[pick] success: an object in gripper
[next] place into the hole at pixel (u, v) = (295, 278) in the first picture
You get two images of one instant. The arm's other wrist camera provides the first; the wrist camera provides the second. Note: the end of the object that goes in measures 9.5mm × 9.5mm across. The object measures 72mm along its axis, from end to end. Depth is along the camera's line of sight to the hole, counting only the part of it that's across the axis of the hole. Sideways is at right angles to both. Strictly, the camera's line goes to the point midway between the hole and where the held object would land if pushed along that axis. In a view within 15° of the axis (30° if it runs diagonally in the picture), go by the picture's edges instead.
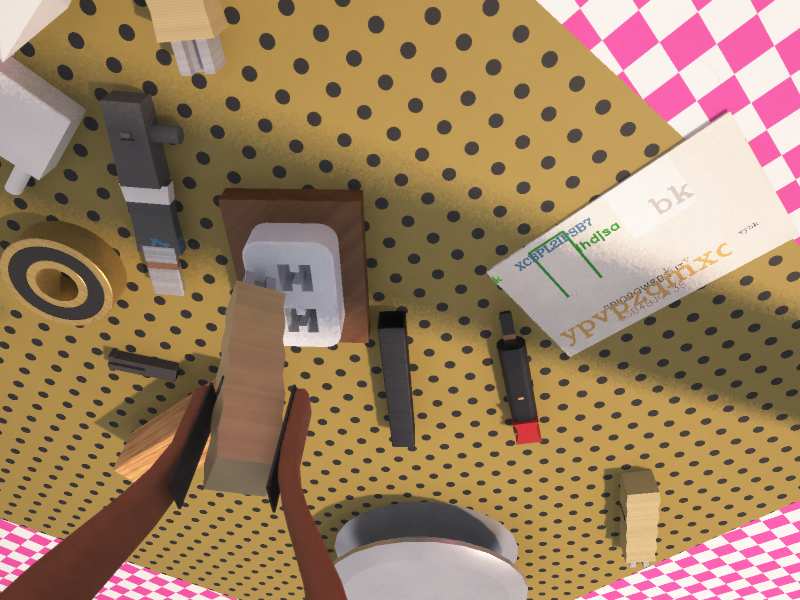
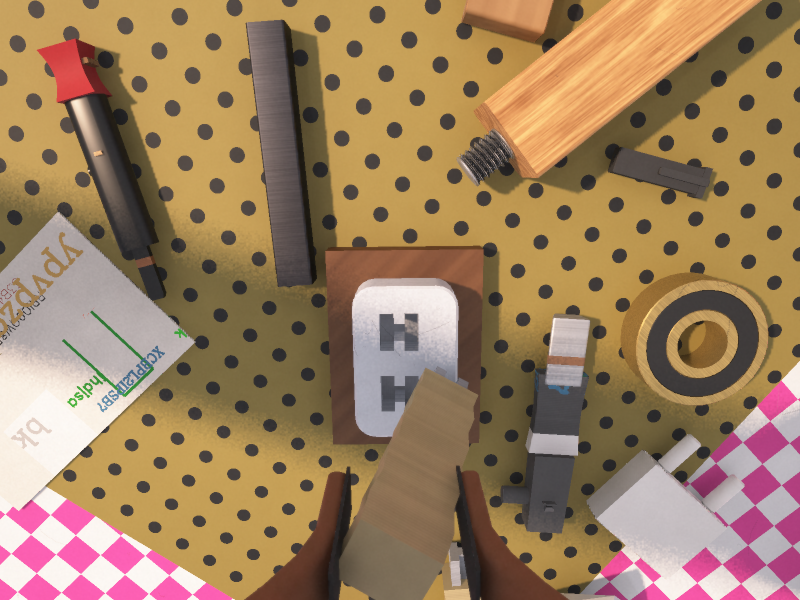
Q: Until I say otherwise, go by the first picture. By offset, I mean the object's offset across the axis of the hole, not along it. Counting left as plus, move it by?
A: -11 mm
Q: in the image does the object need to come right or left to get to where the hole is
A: right
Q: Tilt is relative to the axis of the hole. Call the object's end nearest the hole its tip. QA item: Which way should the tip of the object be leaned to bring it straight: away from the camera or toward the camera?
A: The tip should be leaned 5° toward the camera.
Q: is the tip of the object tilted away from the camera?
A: yes
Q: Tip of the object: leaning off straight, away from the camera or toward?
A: Away
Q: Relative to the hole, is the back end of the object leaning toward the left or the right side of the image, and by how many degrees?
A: Toward the right side, 10 degrees
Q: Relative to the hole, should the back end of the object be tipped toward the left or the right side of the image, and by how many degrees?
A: Toward the left side, 10 degrees
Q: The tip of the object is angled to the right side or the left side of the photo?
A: It is angled to the left side.
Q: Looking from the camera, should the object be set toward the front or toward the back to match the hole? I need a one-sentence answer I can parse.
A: It should be set toward the front.
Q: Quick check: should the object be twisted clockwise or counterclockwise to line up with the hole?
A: counterclockwise
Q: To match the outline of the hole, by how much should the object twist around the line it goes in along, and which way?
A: Anticlockwise, 26°.
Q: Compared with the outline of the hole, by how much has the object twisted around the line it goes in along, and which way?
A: Clockwise, 26°.
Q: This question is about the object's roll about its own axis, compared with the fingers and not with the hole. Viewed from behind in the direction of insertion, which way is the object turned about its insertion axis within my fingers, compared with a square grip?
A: Clockwise
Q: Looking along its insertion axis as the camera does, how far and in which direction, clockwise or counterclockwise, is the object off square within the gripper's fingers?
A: It's 26° clockwise off square in the fingers.
